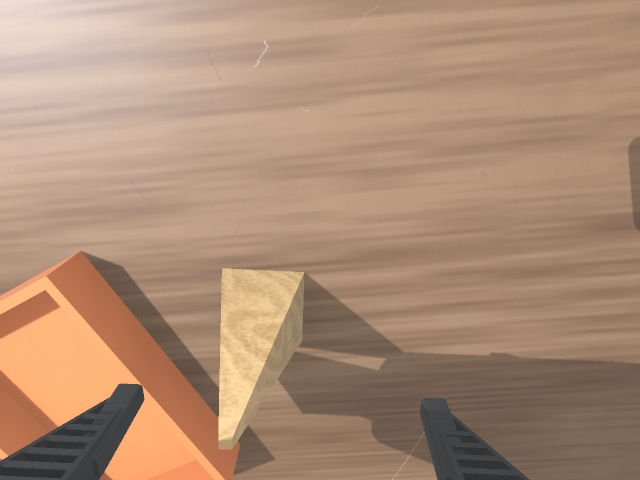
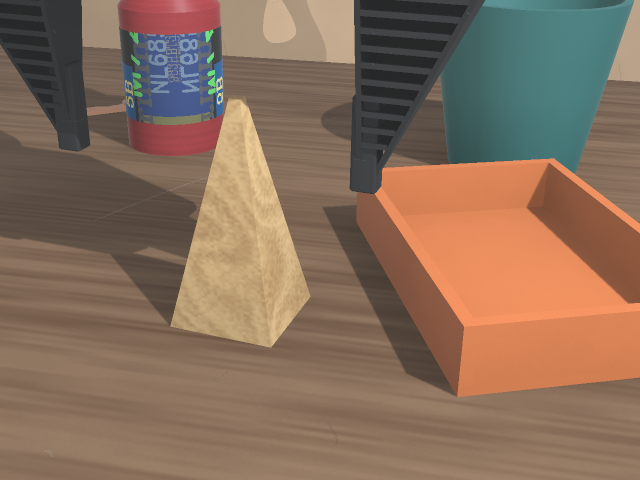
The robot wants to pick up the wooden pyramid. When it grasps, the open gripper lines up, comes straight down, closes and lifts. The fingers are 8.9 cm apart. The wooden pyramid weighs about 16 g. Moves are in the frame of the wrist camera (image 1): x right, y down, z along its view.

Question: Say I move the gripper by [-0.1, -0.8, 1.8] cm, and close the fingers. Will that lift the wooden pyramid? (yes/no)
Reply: yes
